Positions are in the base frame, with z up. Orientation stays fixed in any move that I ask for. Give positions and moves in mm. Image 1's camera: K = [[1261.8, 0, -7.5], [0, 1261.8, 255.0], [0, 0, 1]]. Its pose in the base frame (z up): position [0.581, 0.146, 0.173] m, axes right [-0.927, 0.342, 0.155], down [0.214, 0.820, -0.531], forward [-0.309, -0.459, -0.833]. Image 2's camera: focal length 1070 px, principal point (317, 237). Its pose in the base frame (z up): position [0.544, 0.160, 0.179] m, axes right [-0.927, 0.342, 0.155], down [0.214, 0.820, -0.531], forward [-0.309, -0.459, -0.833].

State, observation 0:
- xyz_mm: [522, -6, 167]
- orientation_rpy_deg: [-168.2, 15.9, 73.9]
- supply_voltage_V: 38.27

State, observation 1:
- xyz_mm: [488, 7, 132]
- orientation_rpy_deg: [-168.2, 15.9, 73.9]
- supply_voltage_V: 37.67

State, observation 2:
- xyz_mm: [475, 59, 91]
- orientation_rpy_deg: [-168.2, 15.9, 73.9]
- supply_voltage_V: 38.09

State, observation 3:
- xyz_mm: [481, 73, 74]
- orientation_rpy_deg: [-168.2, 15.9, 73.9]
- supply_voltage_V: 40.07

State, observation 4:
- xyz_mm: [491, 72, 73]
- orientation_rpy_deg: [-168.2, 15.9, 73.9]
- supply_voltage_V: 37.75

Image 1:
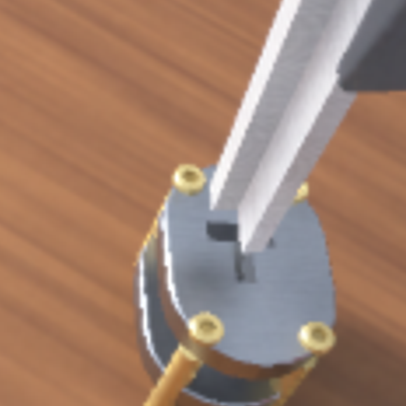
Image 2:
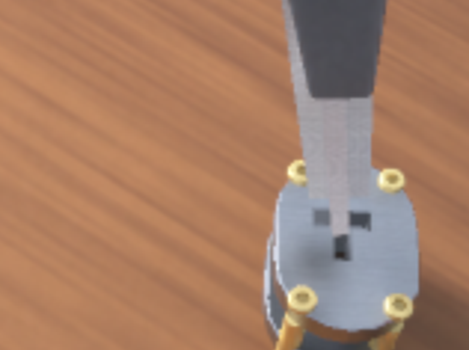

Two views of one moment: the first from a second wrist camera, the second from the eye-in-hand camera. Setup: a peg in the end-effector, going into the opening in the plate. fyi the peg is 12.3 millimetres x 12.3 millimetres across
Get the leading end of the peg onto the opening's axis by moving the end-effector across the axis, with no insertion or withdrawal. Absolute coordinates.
[489, 73, 73]
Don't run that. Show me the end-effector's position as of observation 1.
[488, 7, 132]
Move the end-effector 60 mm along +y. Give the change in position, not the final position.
[0, 60, 0]
